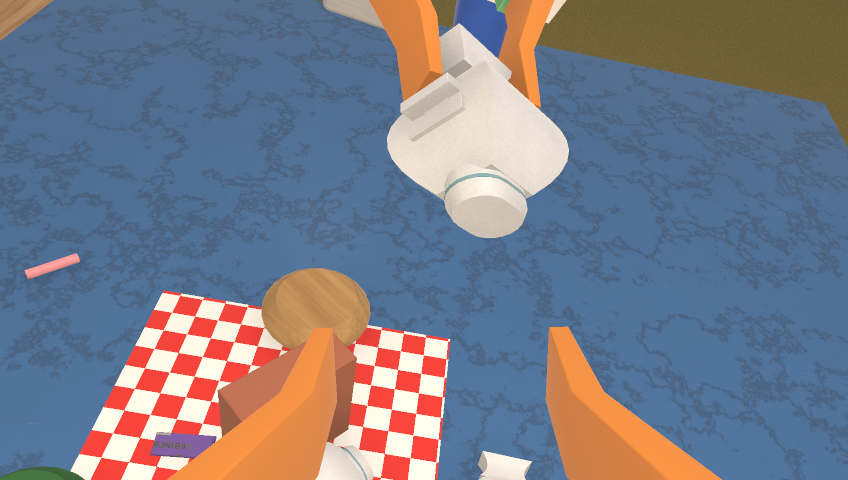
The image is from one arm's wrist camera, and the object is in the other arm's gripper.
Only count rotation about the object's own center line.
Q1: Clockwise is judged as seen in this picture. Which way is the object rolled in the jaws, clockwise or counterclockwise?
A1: Clockwise
